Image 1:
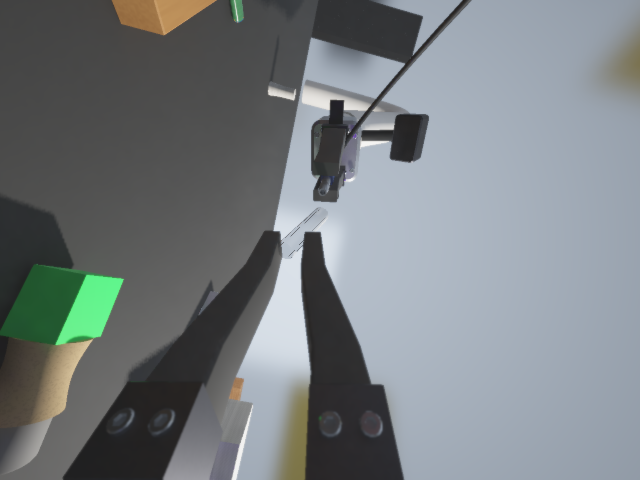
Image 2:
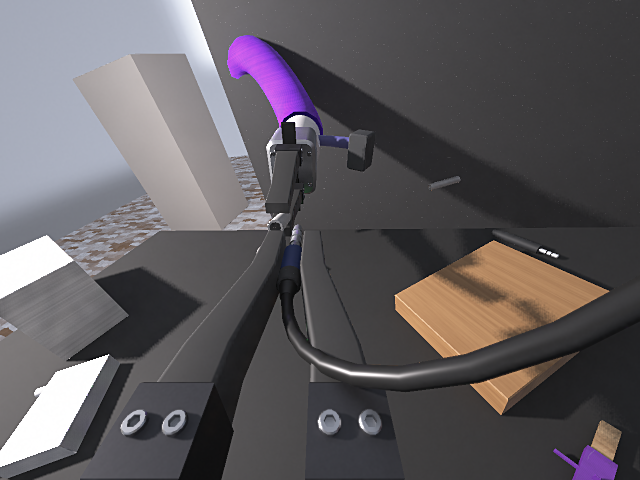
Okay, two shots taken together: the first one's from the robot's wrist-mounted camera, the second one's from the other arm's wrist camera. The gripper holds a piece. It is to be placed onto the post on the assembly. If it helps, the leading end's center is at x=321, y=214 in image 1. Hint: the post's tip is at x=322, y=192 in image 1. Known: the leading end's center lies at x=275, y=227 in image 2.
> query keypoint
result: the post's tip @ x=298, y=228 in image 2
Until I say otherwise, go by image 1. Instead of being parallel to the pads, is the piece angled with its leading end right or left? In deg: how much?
Right, 23°
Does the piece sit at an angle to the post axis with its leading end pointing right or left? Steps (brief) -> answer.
Leading end at x=321, y=214
30 mm back along its center line: x=299, y=236
If it were straight, that would be at x=315, y=237
The difference has a component of 15.6 px left
At about 1.87 px/mm, that's 15.6 / 1.87 = 8.3 mm
Its back end leans asin(8.3 / 30) = 16° that way, so its leading end points right
So: Right
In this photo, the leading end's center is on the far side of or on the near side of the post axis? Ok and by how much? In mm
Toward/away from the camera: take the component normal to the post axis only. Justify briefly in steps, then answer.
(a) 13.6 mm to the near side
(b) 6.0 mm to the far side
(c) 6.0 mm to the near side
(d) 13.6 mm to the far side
Image 1: leading end at x=321, y=214, post at x=322, y=192
Image 2: leading end at x=275, y=227, post at x=298, y=228
Let g be the gap along the axis, d the offset away from image 1's camera, and s the offset to the right in image 1
s ≈ 3.0 mm
In image 1 it looks 13.2 mm out along the axis: 0.35 g + 0.94 d - 0.03 s = 13.2
In image 2 it looks -2.0 mm out along the axis: 0.48 g - 0.37 d + 0.8 s = -2.0
Solving: g = 1.3 mm, d = 13.6 mm
So: d
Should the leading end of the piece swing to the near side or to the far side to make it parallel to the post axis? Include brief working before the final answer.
Leading end at x=321, y=214
30 mm back along its center line: x=299, y=236
If it were straight, that would be at x=315, y=237
The difference has a component of 4.0 px to the far side
At about 1.6 px/mm, that's 4.0 / 1.6 = 2.5 mm
Its back end leans asin(2.5 / 30) = 5° that way, so its leading end points to the near side
So: Far side
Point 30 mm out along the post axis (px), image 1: x=316, y=212
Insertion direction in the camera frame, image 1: [0.12, -0.51, 0.85]
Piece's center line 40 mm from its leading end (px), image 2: x=284, y=217
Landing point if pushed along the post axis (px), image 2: x=274, y=228
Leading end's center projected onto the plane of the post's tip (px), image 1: x=321, y=213
